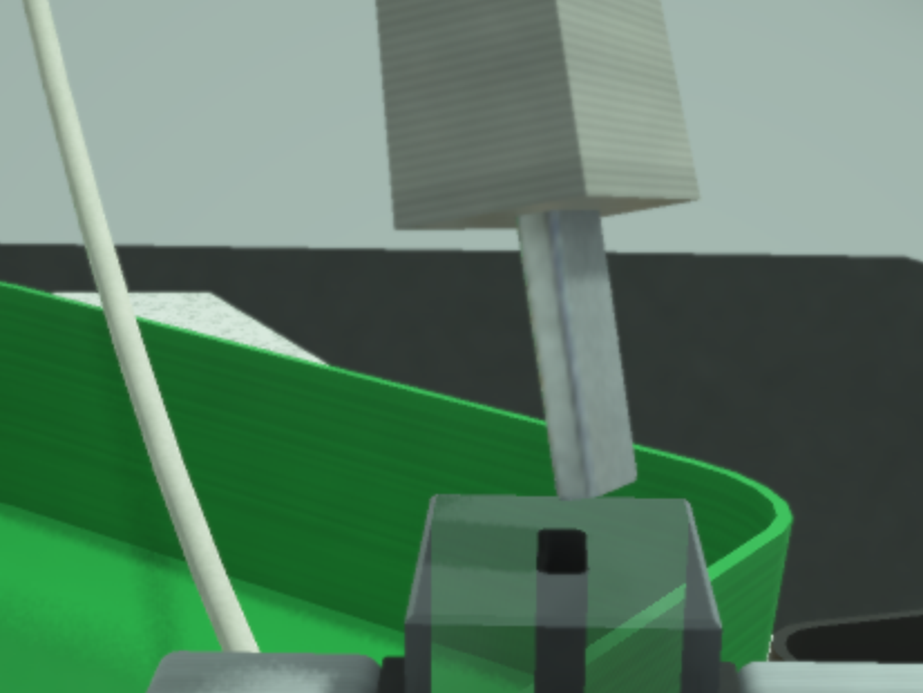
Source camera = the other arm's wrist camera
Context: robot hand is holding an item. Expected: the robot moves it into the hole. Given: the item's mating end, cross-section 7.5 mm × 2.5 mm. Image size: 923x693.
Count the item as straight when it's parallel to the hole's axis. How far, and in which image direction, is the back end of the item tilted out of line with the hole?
10° to the left
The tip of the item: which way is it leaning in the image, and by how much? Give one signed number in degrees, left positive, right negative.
-10°
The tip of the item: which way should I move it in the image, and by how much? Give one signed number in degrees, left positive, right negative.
10°
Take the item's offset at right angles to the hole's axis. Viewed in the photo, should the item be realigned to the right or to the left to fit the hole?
Left
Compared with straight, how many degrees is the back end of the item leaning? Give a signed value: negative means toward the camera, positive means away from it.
+12°
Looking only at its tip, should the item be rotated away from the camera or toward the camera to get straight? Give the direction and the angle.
Away from the camera, 12°
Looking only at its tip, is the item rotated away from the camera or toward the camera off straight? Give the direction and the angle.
Toward the camera, 12°
